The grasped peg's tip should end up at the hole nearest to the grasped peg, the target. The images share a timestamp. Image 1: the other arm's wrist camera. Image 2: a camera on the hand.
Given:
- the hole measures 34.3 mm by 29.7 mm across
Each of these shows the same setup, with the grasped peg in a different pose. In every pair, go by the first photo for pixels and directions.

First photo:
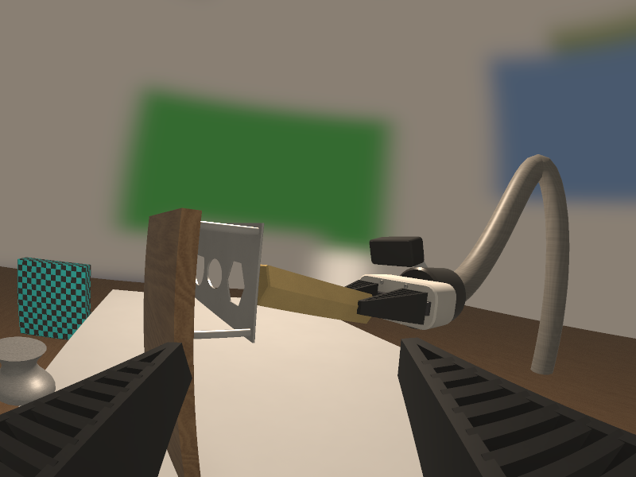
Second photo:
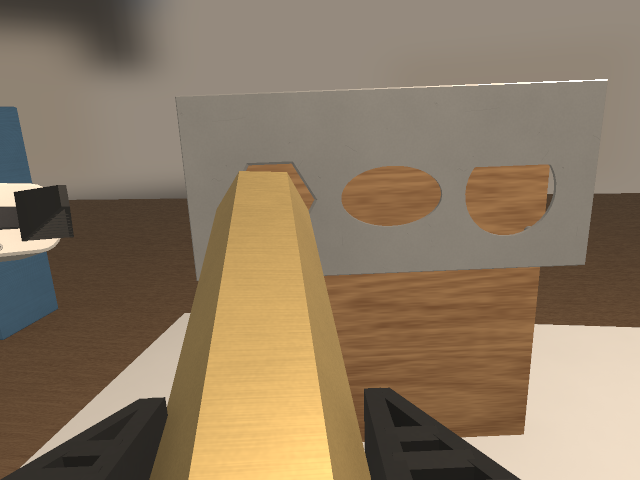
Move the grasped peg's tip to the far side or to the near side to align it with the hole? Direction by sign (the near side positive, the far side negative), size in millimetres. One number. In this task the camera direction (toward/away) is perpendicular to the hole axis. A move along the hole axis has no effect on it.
-2
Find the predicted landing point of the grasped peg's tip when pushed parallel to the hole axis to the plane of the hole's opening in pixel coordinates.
(238, 283)
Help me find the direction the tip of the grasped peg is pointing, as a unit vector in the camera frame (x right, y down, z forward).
[-0.69, -0.28, -0.67]

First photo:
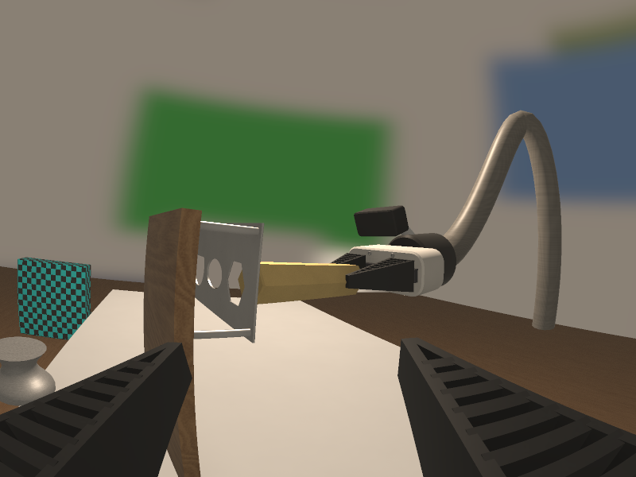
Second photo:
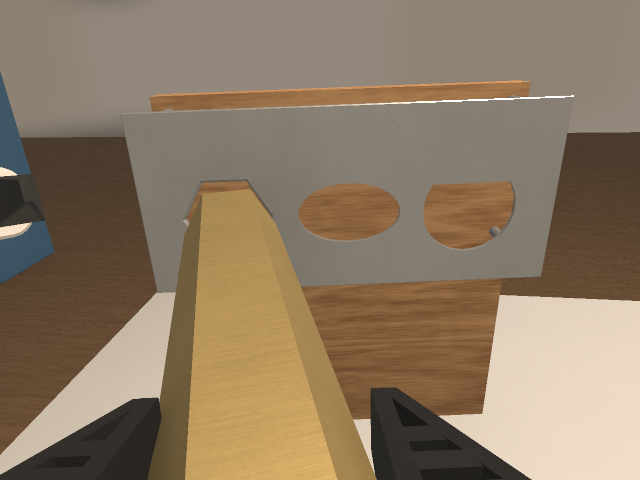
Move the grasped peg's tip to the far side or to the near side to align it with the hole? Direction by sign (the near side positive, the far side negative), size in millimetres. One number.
3
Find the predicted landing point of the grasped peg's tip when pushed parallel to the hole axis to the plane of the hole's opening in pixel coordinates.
(235, 282)
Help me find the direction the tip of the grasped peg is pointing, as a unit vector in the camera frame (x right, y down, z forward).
[-0.64, -0.07, -0.76]
